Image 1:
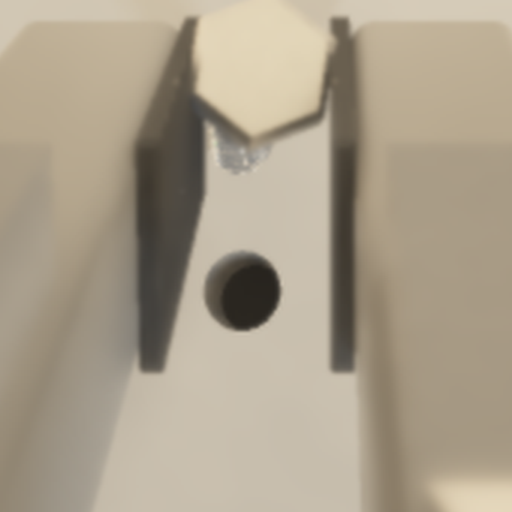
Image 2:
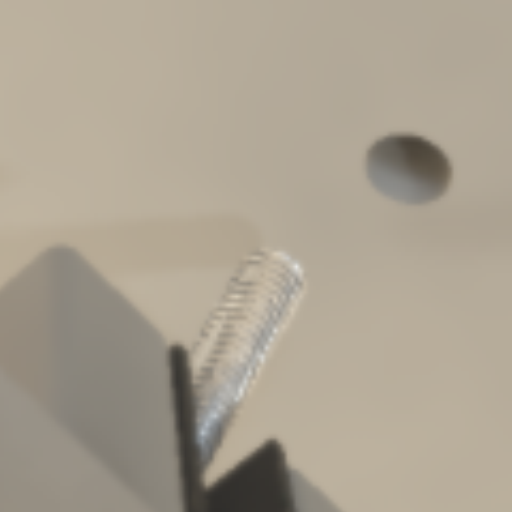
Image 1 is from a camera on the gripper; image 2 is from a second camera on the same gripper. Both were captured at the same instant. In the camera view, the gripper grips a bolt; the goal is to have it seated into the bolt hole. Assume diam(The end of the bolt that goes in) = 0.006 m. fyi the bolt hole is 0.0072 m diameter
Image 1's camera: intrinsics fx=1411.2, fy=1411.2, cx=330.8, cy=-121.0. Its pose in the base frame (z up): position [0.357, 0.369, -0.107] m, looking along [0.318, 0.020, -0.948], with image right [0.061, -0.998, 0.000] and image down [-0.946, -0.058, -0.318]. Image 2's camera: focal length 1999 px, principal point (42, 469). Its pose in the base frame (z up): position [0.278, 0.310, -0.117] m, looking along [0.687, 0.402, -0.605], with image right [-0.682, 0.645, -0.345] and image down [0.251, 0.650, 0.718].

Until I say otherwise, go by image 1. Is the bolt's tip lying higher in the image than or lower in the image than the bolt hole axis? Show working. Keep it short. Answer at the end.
Tip at (239, 141), bolt hole at (242, 290)
Gap along the axis ≈ 5.9 mm
Pushed straight in, it lands at (243, 150)
Its miss has a component of 140.3 px up in the image
Scale that way ≈ 10.89 px/mm
Offset = 140.3 / 10.89 = 12.9 mm
Final answer: Higher
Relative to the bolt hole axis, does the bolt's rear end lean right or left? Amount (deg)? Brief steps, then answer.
Tip at (239, 141)
30 mm back along its center line: (256, 84)
If it were straight, that would be at (213, 82)
The difference has a component of 43.4 px right
At about 13.98 px/mm, that's 43.4 / 13.98 = 3.1 mm
Its rear end leans asin(3.1 / 30) = 6° that way, so its tip points left
Final answer: 6 deg right
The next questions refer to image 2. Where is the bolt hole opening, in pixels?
(407, 169)
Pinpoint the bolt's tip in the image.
(274, 276)
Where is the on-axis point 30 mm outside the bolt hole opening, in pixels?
(310, 431)
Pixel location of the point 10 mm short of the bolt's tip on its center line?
(232, 348)
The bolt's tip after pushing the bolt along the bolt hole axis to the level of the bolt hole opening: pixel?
(293, 230)
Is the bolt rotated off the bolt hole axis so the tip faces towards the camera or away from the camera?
Away
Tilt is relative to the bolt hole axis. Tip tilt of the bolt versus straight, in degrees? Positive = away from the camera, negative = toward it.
+4°
